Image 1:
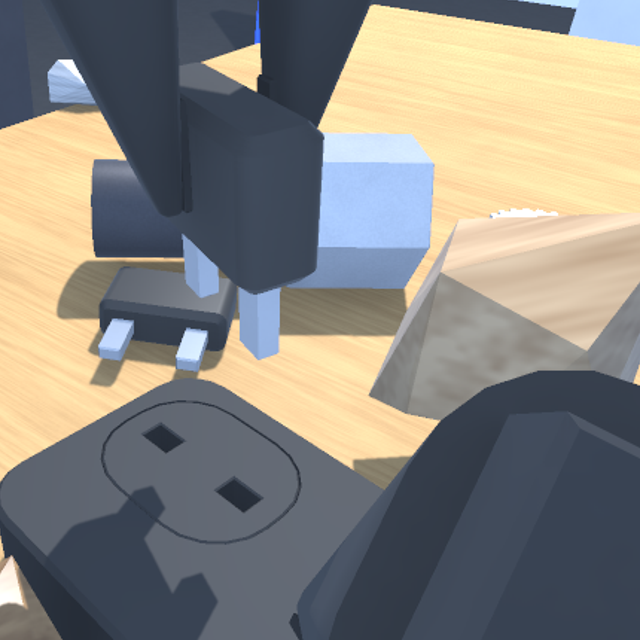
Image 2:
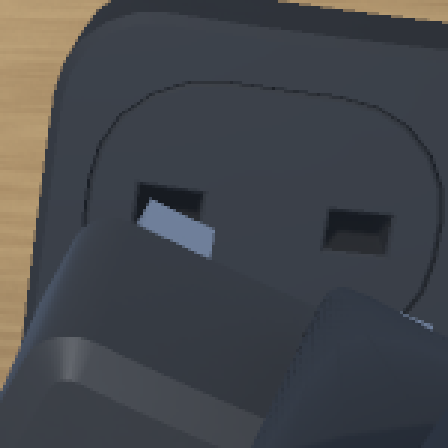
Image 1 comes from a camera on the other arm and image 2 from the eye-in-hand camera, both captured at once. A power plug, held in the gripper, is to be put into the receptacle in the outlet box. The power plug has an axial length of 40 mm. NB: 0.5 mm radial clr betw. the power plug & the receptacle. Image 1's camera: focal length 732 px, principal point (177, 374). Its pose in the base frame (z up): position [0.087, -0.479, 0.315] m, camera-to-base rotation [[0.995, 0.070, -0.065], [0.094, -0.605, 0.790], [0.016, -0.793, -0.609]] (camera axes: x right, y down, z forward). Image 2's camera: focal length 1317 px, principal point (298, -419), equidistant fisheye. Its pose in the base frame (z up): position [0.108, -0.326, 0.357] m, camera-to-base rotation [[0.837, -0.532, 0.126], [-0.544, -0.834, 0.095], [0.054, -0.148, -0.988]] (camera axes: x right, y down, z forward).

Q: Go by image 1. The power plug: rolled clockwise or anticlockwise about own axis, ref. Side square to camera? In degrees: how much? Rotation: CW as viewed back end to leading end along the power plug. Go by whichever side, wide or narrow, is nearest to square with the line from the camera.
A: anticlockwise, 27°
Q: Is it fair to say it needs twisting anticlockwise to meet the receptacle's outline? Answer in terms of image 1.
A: Yes
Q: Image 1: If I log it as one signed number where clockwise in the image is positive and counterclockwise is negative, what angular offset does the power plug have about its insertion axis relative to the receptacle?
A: 19°
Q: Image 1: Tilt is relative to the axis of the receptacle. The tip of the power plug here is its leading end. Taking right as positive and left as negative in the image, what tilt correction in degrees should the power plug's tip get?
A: -5°
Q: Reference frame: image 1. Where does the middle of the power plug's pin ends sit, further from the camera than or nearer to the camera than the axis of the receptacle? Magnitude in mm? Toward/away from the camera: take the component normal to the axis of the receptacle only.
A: further, 4.4 mm
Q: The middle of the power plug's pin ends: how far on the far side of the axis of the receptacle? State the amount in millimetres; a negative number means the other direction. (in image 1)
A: 4.4
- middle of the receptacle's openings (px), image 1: (199, 464)
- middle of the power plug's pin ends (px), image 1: (229, 317)
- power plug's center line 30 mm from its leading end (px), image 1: (224, 157)
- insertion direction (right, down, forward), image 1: [-0.02, 0.79, 0.61]
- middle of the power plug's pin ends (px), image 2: (283, 280)
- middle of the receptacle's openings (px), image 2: (263, 223)
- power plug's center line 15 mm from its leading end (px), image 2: (281, 358)
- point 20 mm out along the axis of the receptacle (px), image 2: (269, 286)
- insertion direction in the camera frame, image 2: [-0.05, 0.15, 0.99]
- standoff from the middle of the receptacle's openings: 33.2 mm
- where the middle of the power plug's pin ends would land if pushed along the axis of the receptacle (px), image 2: (270, 175)
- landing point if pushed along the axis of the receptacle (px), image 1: (219, 451)
